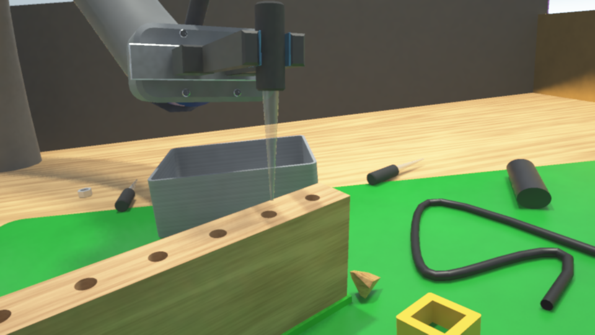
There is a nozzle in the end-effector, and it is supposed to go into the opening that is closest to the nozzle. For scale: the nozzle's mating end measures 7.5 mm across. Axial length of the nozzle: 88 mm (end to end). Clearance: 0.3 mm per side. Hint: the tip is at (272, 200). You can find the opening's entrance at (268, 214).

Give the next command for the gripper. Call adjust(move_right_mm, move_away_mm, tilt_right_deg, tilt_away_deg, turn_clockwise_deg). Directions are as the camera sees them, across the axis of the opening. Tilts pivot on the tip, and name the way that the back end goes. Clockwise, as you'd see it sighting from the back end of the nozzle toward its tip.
adjust(-1.8, 4.8, -1, -12, 0)
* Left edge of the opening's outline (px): (260, 214)
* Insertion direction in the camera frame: [0.01, 0.93, 0.37]
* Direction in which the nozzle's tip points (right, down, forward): [0.00, 0.99, 0.16]
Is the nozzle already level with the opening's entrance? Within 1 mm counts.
No
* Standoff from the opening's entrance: 9.7 mm
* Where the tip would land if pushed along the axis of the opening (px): (272, 218)
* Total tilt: 12.1°
